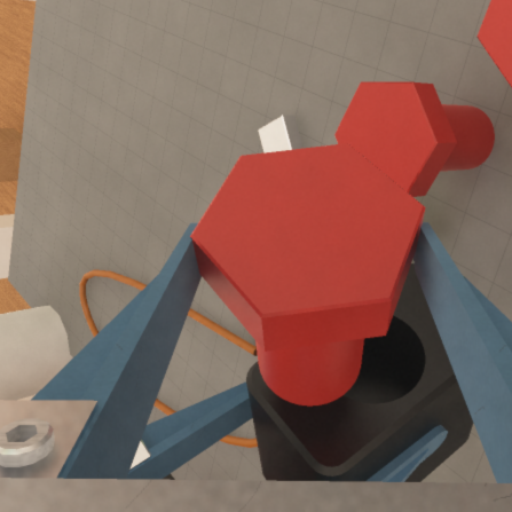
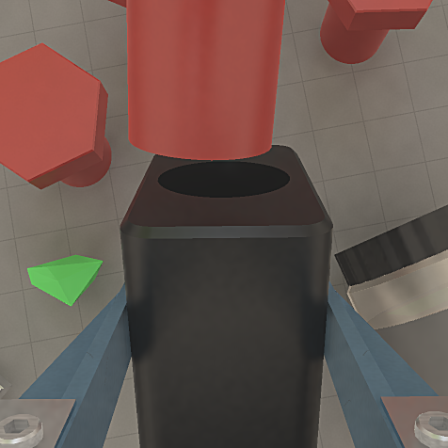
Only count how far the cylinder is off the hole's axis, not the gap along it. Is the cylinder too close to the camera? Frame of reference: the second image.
Yes.
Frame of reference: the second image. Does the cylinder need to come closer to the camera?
No.
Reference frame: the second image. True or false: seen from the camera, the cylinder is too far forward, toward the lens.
True
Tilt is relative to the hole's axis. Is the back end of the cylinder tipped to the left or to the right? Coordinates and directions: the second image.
right
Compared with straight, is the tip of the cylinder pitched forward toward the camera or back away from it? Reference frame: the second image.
The tip is pitched back away from the camera.
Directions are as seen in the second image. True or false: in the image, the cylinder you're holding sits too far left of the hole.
True
